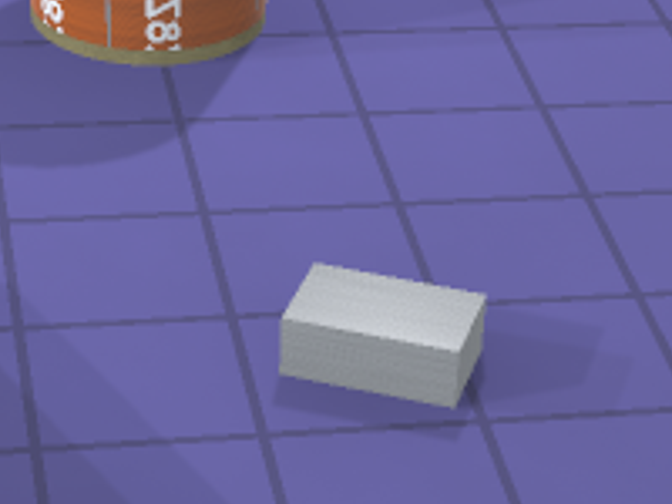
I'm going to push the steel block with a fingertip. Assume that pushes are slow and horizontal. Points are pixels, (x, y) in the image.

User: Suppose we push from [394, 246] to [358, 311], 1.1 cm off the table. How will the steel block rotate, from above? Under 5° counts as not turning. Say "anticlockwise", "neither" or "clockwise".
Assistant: anticlockwise

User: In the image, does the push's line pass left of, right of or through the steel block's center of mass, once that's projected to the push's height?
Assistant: Left of it

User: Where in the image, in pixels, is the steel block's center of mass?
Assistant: [383, 334]

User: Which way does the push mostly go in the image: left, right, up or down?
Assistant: down
